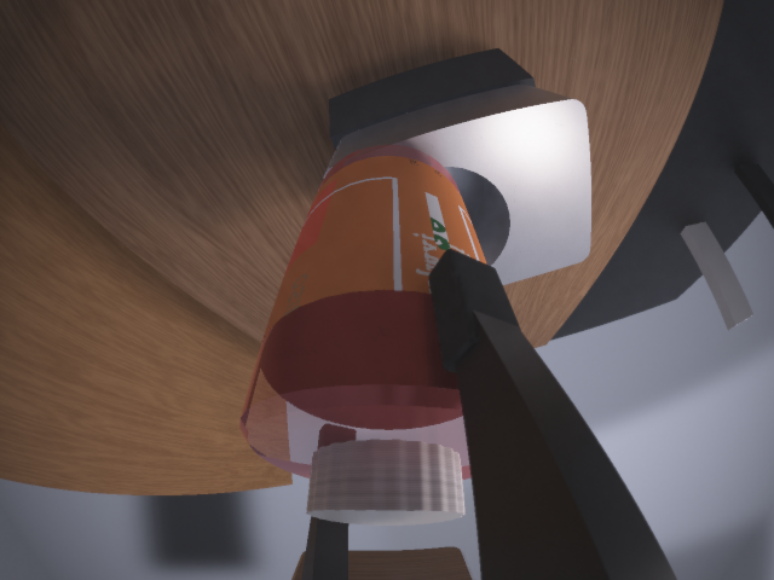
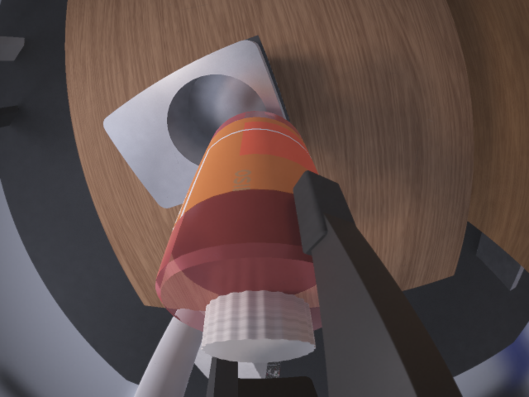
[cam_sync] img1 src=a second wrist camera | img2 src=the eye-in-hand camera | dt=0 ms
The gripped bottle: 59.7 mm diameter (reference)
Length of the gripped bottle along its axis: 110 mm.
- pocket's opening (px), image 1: (443, 233)
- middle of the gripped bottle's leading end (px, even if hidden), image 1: (388, 212)
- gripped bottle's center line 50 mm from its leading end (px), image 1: (387, 298)
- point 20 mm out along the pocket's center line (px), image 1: (450, 257)
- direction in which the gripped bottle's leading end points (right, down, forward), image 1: [0.01, -0.69, 0.73]
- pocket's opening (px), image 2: (215, 126)
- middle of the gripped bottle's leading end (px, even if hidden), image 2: (257, 156)
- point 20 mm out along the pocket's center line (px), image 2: (209, 139)
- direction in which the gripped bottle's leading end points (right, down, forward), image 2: [-0.03, -0.60, 0.80]
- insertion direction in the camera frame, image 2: [0.00, -0.64, 0.76]
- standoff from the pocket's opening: 11 mm
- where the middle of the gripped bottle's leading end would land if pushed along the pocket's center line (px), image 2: (257, 148)
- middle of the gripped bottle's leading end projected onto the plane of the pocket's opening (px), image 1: (388, 200)
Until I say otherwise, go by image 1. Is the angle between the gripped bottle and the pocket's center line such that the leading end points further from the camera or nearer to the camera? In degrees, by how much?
nearer, 2 degrees
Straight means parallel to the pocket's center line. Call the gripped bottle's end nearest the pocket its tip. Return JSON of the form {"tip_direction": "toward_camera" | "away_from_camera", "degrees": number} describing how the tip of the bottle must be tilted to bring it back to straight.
{"tip_direction": "away_from_camera", "degrees": 2}
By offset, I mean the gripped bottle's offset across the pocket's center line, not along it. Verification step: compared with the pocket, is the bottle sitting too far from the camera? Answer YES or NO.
NO
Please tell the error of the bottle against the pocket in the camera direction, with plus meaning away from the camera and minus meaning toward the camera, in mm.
-22 mm
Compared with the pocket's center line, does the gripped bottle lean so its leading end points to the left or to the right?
right
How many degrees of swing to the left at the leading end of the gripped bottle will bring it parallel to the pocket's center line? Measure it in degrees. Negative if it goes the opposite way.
+2
